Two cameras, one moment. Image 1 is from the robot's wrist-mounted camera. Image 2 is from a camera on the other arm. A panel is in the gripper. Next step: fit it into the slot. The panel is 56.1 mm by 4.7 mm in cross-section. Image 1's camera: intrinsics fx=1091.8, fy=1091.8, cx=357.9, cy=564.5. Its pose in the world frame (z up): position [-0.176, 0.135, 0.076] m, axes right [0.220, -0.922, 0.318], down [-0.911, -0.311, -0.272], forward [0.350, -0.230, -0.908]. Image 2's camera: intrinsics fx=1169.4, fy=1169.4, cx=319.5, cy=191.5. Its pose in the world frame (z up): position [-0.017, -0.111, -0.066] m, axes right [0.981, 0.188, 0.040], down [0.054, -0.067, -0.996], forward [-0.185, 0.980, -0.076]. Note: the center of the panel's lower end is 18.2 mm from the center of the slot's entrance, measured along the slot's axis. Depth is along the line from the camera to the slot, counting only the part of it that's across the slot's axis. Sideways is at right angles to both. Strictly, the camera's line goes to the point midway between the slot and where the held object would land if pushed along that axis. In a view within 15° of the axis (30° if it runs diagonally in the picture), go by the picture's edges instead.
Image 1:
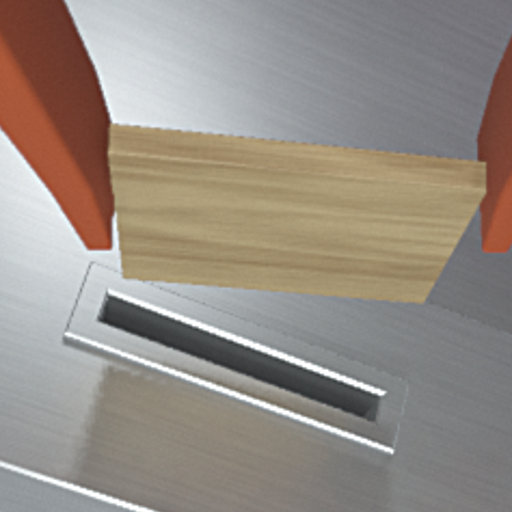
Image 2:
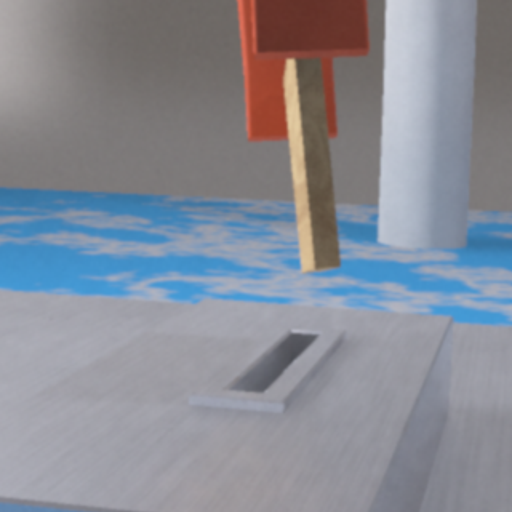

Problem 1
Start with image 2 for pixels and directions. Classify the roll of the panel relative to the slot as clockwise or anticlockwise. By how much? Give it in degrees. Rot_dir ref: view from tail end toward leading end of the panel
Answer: 14 degrees anticlockwise

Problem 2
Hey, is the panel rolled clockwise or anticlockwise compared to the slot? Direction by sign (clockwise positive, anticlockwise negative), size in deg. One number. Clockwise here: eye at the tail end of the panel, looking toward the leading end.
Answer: -14

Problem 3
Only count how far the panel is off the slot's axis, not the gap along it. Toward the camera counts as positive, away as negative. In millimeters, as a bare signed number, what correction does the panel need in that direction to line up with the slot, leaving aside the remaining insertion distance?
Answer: -1.2

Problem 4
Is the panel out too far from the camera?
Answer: No

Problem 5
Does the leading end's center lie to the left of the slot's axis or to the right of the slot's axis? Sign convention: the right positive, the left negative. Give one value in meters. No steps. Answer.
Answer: 0.0075

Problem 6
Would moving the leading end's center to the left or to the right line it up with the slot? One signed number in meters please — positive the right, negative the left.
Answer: -0.0075

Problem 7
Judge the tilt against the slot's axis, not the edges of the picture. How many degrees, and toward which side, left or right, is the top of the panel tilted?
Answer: 8 degrees, left

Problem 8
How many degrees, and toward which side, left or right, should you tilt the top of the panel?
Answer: 8 degrees, right

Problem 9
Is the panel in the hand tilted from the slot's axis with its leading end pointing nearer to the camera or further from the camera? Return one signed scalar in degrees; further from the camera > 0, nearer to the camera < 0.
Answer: -9

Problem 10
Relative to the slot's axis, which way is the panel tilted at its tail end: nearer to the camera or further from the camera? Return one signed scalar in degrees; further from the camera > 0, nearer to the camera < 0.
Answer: 9
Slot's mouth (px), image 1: (245, 358)
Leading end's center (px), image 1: (276, 280)
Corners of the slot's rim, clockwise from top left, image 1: (109, 291), (382, 393), (375, 421), (99, 319)
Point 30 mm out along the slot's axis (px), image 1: (284, 282)
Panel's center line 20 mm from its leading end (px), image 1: (287, 231)
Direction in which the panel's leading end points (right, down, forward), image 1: [-0.16, 0.16, 0.97]
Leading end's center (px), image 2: (319, 270)
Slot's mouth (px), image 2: (278, 357)
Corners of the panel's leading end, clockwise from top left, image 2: (302, 273), (314, 269), (341, 267), (322, 271)
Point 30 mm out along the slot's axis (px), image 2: (284, 210)
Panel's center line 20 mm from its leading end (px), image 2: (309, 172)
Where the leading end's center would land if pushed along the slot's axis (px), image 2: (315, 359)
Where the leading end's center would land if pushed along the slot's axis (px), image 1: (253, 325)
